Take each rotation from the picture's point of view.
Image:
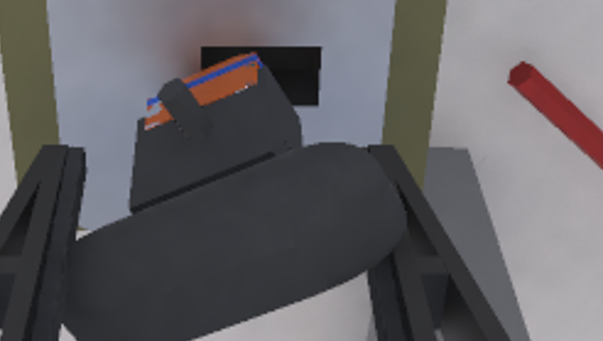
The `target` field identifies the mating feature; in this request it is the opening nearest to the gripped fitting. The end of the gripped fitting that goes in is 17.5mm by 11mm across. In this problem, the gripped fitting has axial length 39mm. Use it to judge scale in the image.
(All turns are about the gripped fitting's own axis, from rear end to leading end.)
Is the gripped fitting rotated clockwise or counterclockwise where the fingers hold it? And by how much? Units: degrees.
28 degrees counterclockwise
